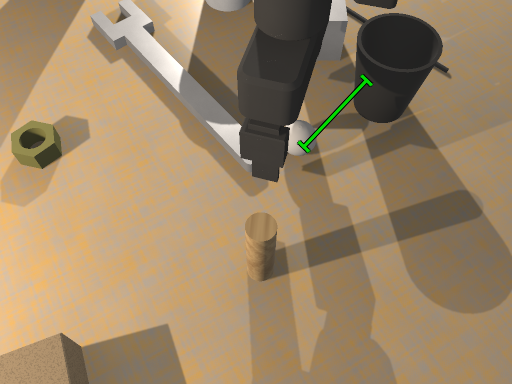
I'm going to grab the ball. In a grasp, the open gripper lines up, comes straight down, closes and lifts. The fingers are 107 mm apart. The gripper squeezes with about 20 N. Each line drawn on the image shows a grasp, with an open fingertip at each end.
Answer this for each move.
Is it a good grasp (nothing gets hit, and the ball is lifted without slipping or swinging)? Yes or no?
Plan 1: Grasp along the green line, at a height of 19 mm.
No
